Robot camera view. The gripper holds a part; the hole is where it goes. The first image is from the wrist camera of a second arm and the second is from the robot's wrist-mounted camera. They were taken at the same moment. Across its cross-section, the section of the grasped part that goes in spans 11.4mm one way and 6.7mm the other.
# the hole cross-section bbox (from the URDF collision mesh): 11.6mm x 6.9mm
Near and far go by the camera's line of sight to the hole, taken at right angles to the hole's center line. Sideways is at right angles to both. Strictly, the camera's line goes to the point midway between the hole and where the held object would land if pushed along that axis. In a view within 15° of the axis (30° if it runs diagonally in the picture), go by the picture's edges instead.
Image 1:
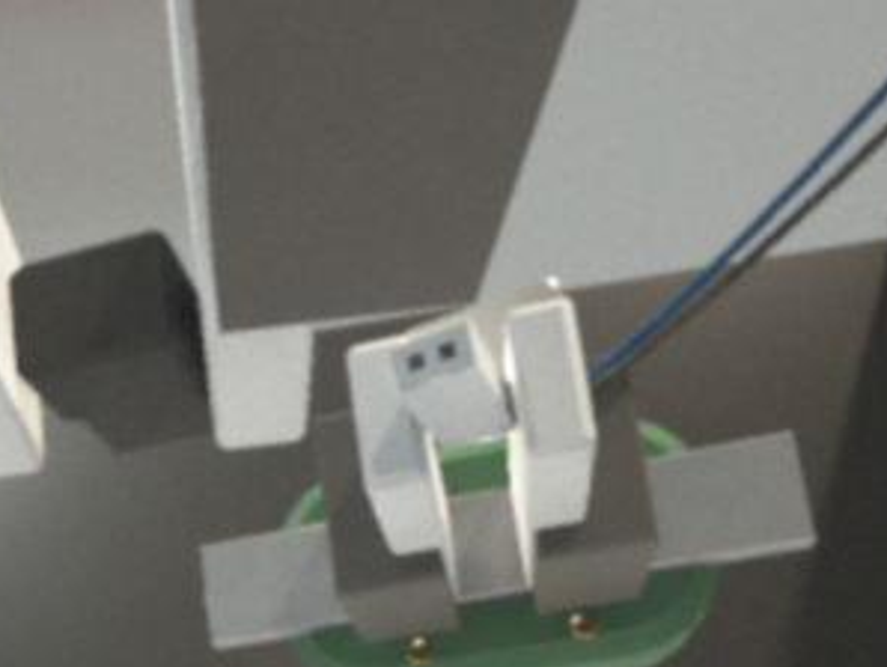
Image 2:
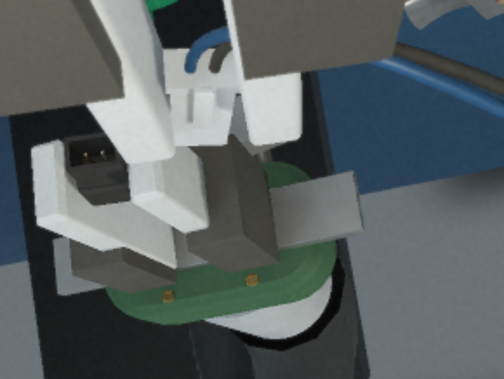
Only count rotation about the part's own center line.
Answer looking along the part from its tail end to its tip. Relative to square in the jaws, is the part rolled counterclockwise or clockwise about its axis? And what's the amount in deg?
clockwise, 3°
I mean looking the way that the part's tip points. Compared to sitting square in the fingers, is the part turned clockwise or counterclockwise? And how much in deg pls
clockwise, 3°
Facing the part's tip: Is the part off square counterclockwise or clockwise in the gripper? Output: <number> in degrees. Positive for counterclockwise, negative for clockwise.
3
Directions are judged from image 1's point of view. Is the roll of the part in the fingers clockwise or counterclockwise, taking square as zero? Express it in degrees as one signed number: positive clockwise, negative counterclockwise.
-3
